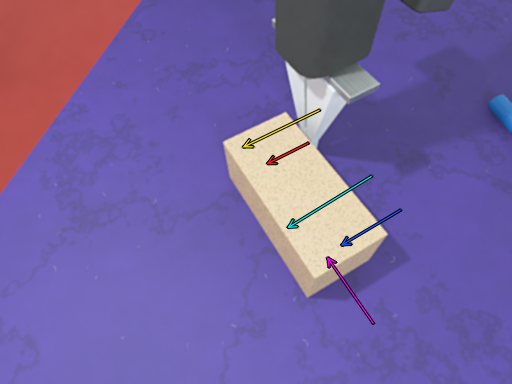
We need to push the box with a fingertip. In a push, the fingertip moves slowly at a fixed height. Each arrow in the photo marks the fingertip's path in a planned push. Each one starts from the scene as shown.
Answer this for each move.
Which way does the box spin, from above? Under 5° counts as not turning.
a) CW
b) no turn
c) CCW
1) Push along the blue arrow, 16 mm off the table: a
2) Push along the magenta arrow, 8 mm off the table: b
